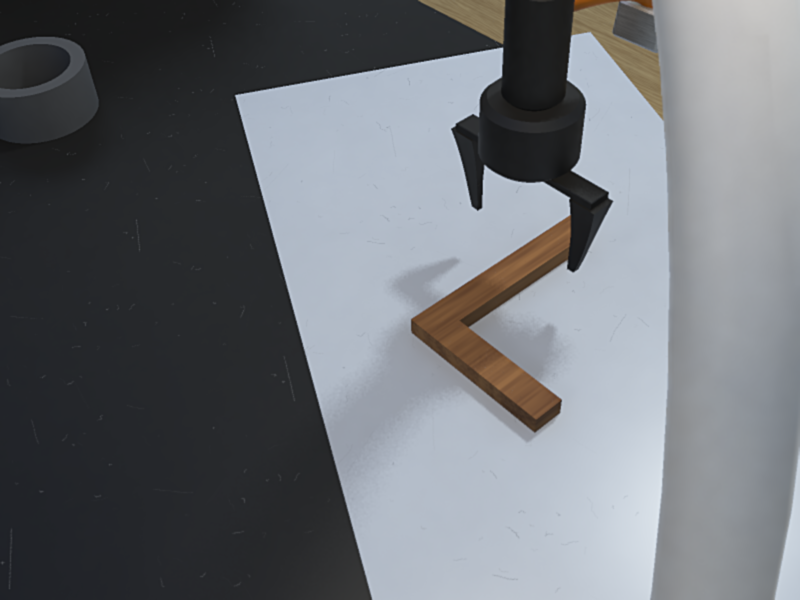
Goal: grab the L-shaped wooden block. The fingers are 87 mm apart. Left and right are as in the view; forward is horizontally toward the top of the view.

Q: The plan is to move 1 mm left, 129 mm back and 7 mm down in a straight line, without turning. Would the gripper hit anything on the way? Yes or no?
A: No
